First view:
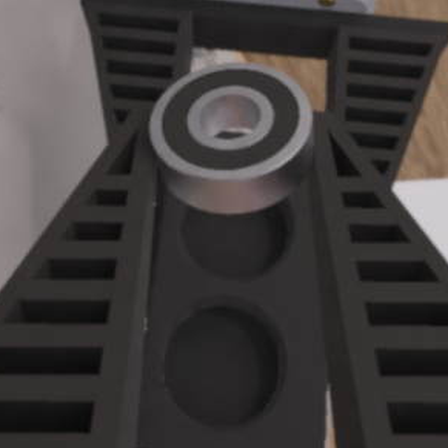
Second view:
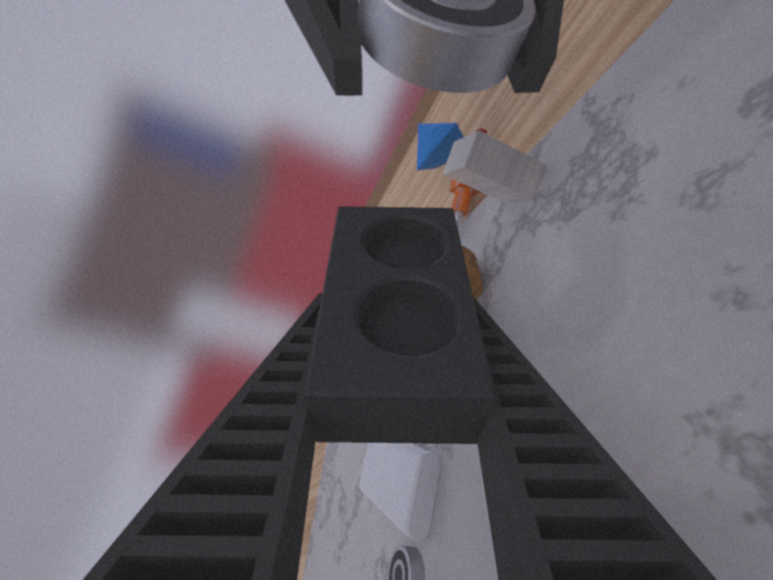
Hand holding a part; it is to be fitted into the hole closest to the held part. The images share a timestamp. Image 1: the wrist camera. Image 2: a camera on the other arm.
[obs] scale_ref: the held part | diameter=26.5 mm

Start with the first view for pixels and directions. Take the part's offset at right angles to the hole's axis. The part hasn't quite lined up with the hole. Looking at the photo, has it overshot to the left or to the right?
It has overshot to the left.

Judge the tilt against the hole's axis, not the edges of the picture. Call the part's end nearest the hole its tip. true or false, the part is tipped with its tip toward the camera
true

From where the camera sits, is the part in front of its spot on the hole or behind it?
in front

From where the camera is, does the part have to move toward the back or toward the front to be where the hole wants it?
back

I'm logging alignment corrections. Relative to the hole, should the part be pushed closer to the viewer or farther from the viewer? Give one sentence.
It should be pushed farther from the viewer.

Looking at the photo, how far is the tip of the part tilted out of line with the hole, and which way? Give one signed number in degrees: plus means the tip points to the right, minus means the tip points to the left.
9°

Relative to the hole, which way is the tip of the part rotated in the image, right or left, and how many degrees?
Right, 9 degrees

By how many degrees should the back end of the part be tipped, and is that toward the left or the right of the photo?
9°, toward the right.
